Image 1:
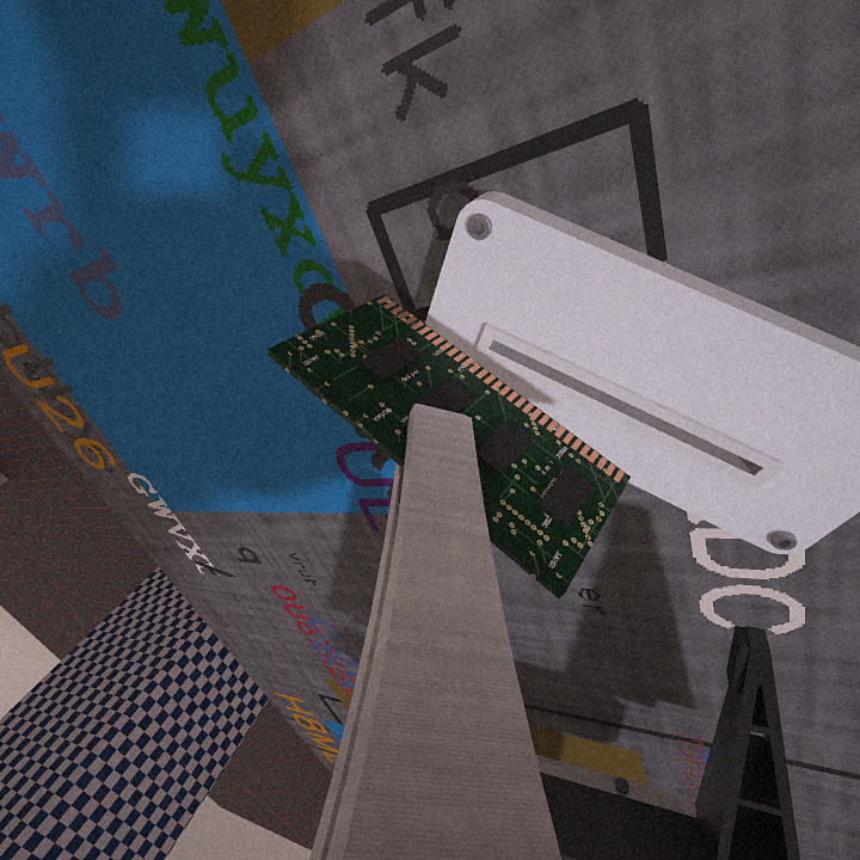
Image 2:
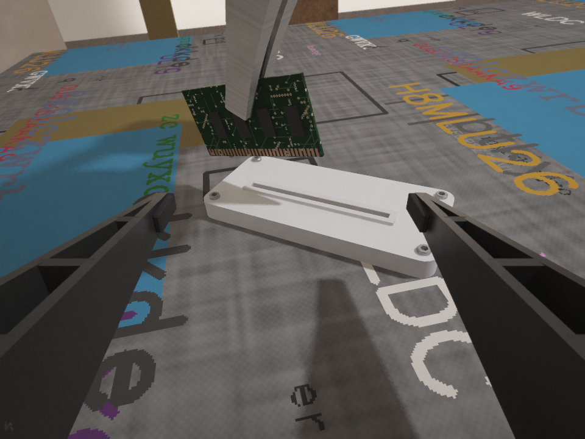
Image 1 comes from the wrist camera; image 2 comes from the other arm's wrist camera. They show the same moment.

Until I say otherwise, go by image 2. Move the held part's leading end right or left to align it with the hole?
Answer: right
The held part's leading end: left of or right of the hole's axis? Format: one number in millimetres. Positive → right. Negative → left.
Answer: -22.5
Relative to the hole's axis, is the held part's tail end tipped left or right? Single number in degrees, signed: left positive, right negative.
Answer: 12
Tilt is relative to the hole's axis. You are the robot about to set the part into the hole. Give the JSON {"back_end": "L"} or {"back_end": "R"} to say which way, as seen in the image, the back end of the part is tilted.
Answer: {"back_end": "L"}
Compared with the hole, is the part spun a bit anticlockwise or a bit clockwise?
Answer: clockwise
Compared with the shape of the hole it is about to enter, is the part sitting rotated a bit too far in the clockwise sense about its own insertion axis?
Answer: Yes
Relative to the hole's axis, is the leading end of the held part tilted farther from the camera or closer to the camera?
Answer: closer
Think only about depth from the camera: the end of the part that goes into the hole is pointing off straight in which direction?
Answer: Toward the camera
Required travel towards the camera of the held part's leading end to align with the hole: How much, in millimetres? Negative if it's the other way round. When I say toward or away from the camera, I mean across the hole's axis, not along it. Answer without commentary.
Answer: 15.1
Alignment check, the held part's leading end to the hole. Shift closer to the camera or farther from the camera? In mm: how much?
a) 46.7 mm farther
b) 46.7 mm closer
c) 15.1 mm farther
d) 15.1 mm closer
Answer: d
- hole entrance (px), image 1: [619, 406]
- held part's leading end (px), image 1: [498, 381]
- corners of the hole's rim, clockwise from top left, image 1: [492, 339], [762, 468], [753, 476], [488, 349]
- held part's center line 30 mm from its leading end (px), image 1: [413, 453]
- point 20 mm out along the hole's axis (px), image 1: [609, 457]
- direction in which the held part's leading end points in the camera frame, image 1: [0.58, -0.48, 0.66]
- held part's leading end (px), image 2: [261, 155]
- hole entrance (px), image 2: [314, 198]
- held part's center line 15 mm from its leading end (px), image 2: [250, 125]
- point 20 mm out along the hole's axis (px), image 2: [313, 158]
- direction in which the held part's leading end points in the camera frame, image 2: [0.28, 0.80, 0.53]
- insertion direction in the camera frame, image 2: [0.06, 0.80, 0.60]
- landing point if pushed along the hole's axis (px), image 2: [264, 184]
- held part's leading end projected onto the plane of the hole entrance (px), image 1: [516, 349]
